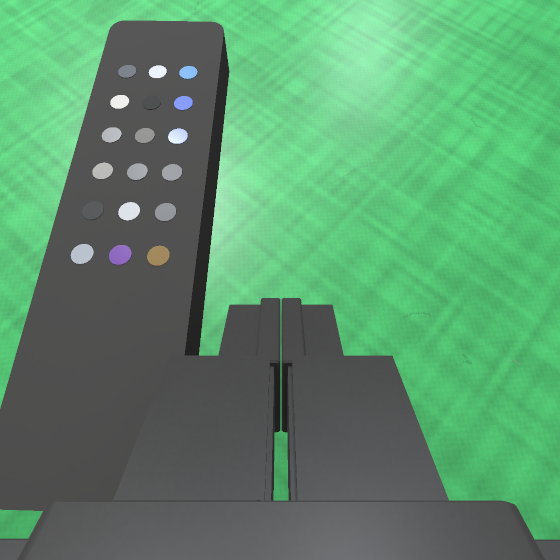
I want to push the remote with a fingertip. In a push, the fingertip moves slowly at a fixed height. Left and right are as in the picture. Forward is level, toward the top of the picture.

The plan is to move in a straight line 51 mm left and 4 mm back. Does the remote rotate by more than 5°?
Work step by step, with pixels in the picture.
The push goes from (281, 329) to (112, 341).
In the picture, it goes mostly left.
The center of mass is at (140, 216). Projected to the push's height, it's at (138, 212).
The push's line passes below the center of mass.
Pushing left, below the center of mass, turns it clockwise.
Answer: Yes

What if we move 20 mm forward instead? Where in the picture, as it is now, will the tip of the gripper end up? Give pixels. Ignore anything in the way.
(280, 269)

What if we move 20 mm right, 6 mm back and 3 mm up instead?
(349, 346)

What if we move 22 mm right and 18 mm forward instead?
(347, 276)

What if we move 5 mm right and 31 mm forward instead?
(297, 239)

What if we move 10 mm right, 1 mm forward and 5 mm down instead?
(312, 331)
